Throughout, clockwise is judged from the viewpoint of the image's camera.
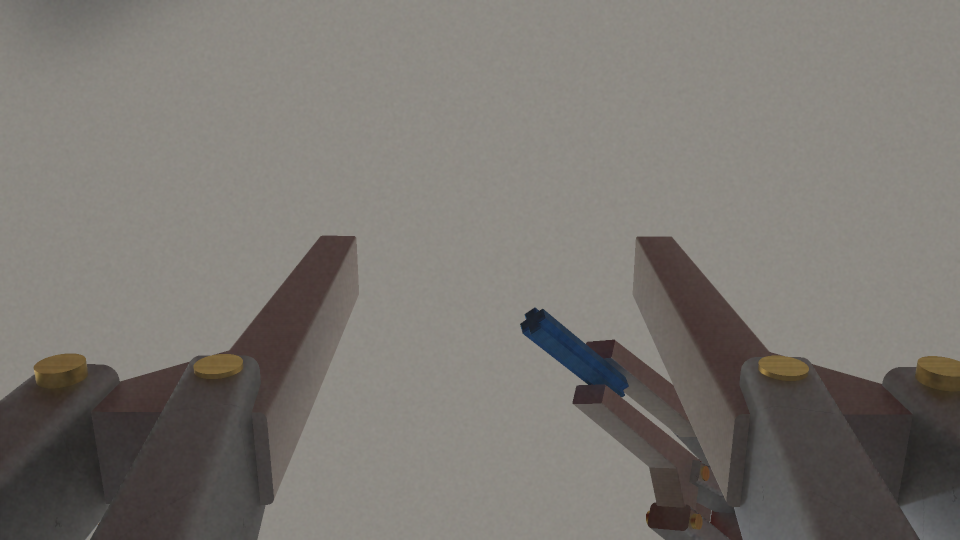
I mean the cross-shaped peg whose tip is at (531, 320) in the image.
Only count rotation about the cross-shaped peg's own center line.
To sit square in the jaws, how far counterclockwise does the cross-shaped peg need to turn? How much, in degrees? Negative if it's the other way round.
-31.3
